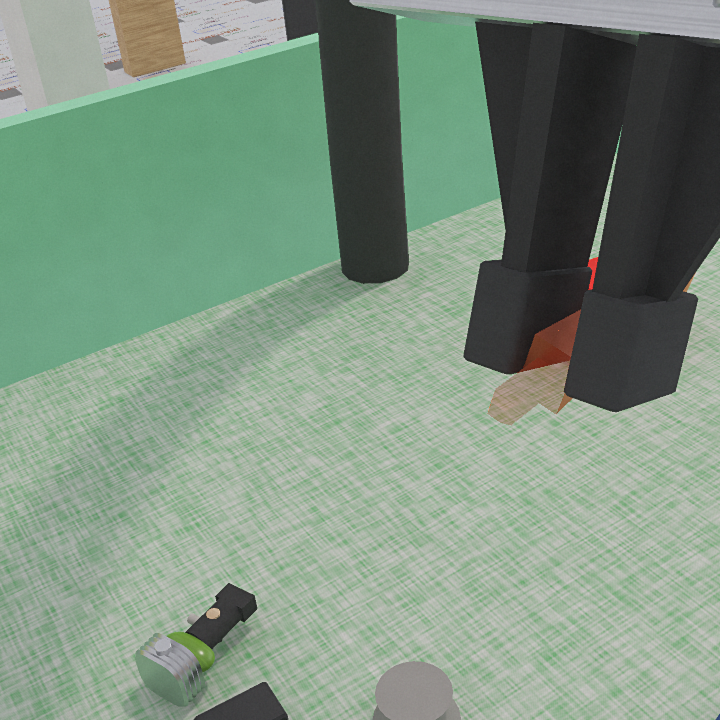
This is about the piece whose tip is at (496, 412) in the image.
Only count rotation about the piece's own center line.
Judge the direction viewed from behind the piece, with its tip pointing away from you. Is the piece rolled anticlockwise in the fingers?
yes

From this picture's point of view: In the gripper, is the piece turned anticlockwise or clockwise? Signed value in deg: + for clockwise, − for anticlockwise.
17
